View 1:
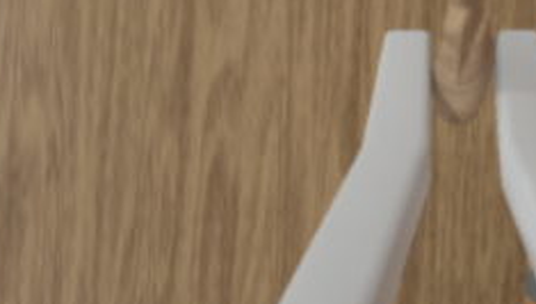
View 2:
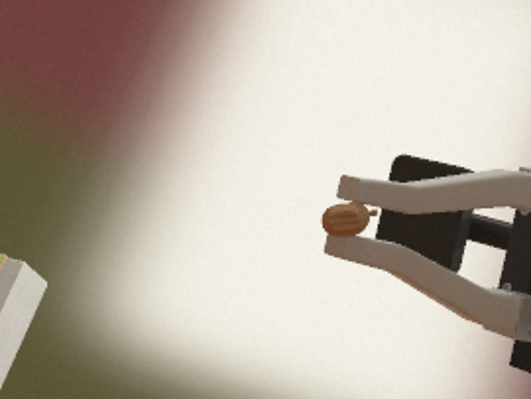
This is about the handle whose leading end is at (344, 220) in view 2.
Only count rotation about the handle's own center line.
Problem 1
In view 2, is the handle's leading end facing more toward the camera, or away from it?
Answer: Toward
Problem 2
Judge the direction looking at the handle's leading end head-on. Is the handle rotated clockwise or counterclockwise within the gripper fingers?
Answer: Counterclockwise
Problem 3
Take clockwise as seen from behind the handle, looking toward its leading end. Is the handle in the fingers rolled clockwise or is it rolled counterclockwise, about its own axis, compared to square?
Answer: Clockwise
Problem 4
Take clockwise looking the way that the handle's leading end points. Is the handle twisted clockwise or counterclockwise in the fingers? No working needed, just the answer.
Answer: Clockwise
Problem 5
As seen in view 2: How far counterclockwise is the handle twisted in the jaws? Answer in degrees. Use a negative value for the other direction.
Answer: 18
